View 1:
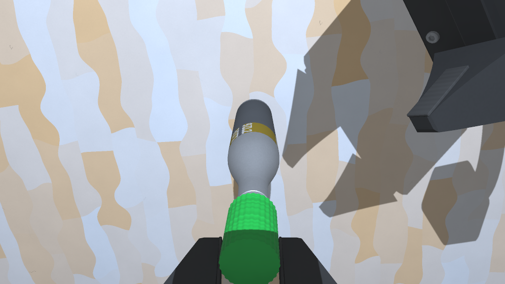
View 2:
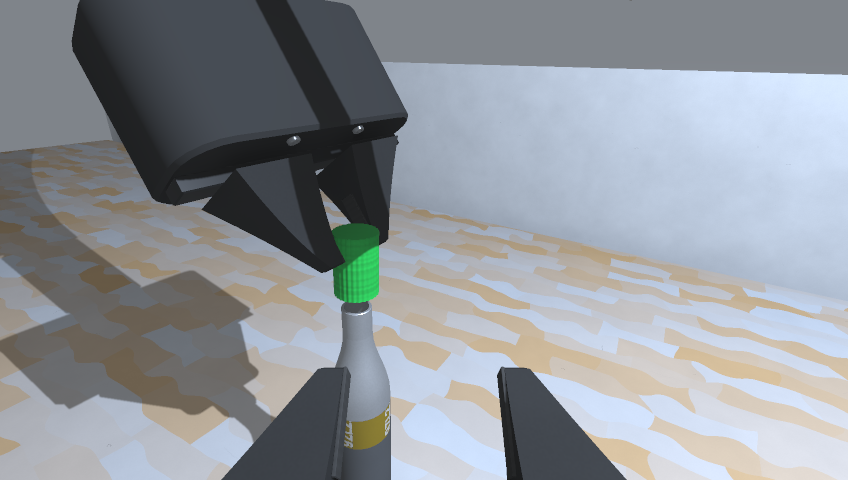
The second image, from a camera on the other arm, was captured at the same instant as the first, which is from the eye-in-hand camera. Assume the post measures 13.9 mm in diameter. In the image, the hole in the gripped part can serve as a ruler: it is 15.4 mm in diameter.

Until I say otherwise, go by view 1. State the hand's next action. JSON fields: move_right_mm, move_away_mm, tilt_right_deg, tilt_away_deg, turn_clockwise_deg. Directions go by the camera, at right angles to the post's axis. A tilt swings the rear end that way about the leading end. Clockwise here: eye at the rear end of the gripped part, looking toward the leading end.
{"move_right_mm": 0.2, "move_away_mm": 0.3, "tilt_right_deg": 2, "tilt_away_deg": 0, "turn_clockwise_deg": 0}

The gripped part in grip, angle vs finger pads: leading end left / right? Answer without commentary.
Right
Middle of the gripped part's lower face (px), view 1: [252, 214]
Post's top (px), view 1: [253, 204]
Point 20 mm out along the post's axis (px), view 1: [252, 233]
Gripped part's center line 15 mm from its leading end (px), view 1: [251, 237]
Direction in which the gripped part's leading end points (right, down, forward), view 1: [0.04, -0.33, 0.94]
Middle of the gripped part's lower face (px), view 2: [356, 291]
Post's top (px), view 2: [356, 306]
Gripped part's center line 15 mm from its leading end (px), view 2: [356, 261]
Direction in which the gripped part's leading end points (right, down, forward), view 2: [-0.04, 0.93, 0.37]
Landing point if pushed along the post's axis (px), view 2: [357, 306]
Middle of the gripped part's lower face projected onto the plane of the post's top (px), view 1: [252, 204]
